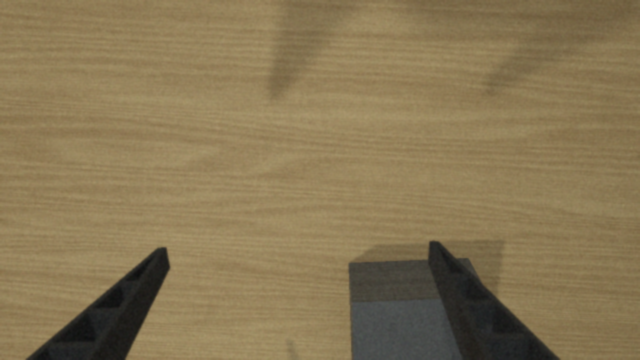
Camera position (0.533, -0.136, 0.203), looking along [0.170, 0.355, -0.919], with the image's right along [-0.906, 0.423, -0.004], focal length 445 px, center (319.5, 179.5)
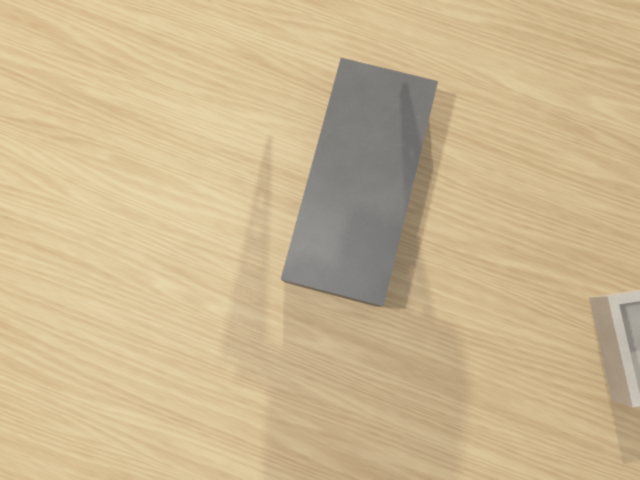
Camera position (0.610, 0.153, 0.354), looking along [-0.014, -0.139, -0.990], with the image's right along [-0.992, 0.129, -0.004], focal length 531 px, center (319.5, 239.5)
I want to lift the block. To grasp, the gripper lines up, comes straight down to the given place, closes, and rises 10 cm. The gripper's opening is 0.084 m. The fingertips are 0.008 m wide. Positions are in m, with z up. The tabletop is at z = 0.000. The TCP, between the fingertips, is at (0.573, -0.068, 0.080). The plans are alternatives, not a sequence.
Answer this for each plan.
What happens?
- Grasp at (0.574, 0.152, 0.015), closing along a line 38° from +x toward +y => It slips out as the fingers close.
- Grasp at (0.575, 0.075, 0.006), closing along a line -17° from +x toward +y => It's held firmly, and lifts cleanly.
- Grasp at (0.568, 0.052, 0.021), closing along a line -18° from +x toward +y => It's held firmly, and lifts cleanly.
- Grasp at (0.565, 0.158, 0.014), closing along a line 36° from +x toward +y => The fingers miss it, and close on air.
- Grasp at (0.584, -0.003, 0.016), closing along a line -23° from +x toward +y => A finger hits the block on the way in.
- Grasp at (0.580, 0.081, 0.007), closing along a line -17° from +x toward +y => It's held firmly, and lifts cleanly.
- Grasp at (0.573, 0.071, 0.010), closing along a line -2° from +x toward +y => It's held firmly, and lifts cleanly.
